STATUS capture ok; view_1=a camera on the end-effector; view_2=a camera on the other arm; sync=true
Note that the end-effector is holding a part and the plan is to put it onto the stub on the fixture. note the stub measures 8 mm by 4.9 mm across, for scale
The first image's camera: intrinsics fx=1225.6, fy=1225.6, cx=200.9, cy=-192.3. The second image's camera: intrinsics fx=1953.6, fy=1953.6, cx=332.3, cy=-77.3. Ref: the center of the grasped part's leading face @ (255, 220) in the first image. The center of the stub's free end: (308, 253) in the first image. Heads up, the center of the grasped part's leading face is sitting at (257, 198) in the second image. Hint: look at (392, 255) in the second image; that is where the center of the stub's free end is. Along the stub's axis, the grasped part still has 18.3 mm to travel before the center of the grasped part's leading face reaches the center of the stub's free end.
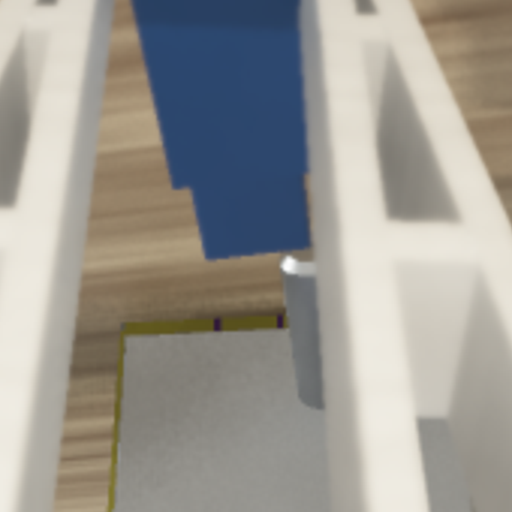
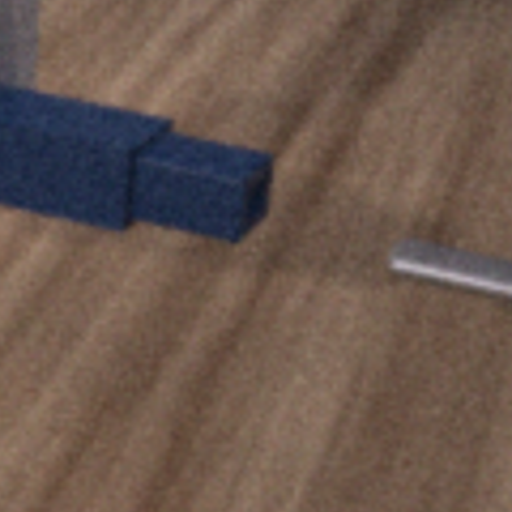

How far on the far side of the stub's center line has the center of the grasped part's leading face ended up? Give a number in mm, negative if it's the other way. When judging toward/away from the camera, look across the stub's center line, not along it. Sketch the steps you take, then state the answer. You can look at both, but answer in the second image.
The second image: leading end at (257, 198), stub at (392, 255)
The first image: leading end at (255, 220), stub at (308, 253)
Let g be the gap along the axis, d the offset away from the second image's camera, and s the offset downward in the second image
s ≈ -3.7 mm
In the second image it looks 19.6 mm out along the axis: 0.98 g - 0.21 d = 19.6
In the first image it looks -5.8 mm across the axis (right is positive): 0.92 d - 0.39 s = -5.8
Solving: g = 18.3 mm, d = -7.9 mm
Answer: -7.9
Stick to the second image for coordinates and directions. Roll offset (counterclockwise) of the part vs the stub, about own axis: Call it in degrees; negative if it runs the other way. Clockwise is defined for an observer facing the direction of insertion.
4
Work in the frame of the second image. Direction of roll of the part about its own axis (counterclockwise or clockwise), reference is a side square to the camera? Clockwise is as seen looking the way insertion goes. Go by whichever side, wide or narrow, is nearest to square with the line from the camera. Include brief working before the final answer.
Across its leading end, its midline runs from (254, 230) to (261, 165)
Square to the camera, that would run from (250, 232) to (265, 164)
So it's rolled about 21° clockwise
Answer: Clockwise
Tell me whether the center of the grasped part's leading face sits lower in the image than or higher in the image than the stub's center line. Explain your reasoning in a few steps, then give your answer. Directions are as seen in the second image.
Leading end at (257, 198), stub at (392, 255)
Gap along the axis ≈ 18.3 mm
Pushed straight on, it lands at (385, 226)
Its miss has a component of 27.8 px up in the image
Scale that way ≈ 7.44 px/mm
Offset = 27.8 / 7.44 = 3.7 mm
Answer: Higher
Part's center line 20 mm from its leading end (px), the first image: (238, 112)
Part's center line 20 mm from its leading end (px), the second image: (123, 169)
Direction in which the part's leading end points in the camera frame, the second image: [0.95, 0.17, -0.27]
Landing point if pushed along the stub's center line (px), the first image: (268, 304)
